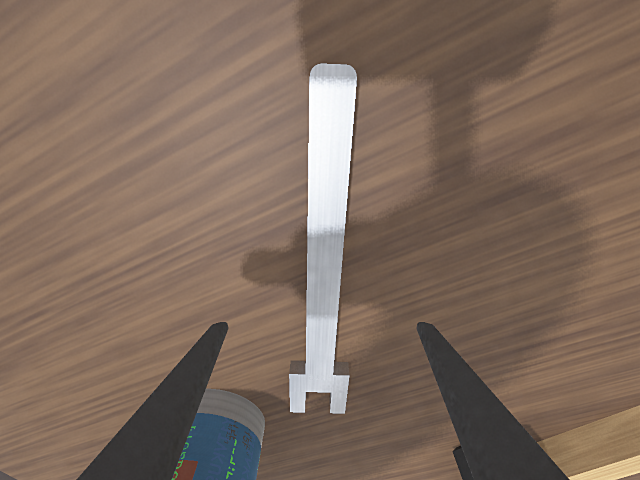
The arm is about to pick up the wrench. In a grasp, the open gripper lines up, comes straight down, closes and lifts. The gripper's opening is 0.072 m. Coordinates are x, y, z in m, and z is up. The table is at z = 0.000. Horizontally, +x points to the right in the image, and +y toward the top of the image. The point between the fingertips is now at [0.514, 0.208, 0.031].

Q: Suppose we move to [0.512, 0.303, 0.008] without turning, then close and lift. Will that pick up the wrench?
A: No
